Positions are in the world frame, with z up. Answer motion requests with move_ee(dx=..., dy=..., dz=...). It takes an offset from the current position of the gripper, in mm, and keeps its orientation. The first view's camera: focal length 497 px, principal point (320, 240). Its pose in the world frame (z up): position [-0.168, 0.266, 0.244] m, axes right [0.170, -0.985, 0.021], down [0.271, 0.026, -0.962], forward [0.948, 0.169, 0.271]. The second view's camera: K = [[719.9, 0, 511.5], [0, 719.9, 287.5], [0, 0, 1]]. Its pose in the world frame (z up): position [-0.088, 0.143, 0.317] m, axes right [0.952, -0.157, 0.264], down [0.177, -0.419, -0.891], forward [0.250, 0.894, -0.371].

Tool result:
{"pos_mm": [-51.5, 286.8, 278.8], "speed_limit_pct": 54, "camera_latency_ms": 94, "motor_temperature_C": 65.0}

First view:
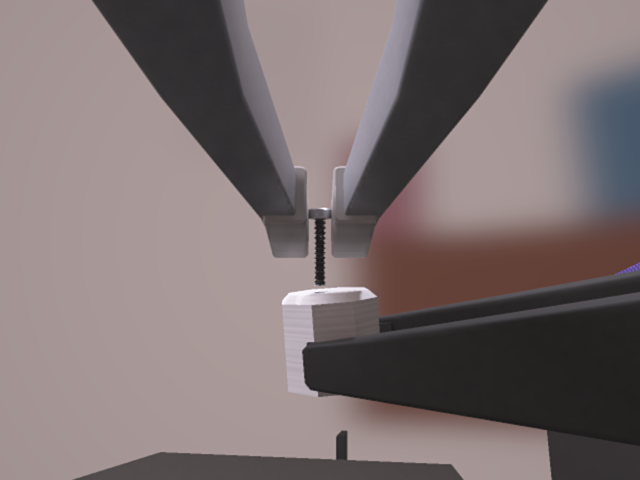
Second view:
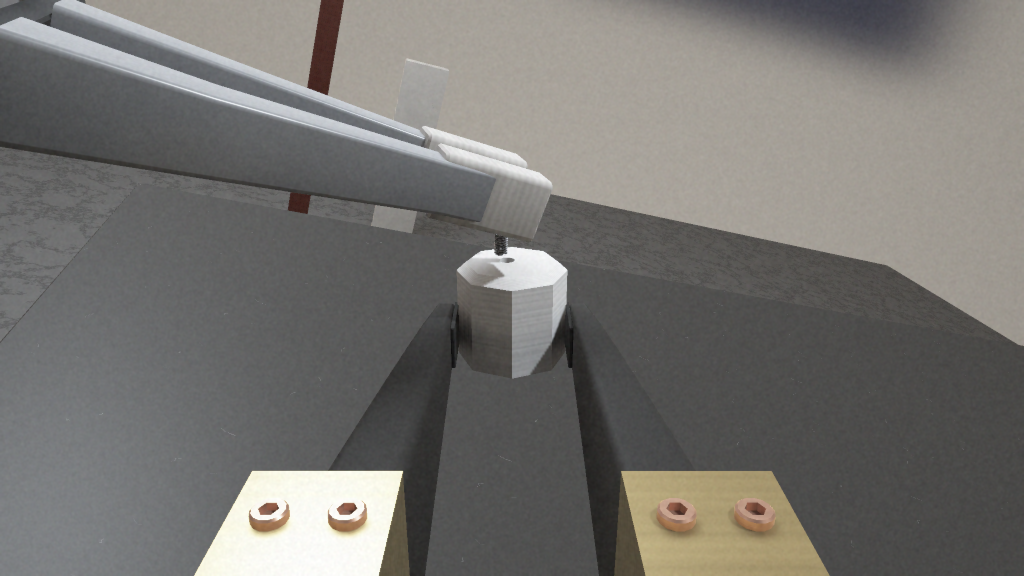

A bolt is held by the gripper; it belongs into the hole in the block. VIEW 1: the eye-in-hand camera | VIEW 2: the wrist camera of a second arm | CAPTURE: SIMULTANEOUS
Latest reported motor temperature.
65.0 C

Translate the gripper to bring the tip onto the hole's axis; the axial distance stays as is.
move_ee(dx=1.3, dy=0.1, dz=0.3)

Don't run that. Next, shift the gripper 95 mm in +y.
move_ee(dx=0.0, dy=95.0, dz=0.0)
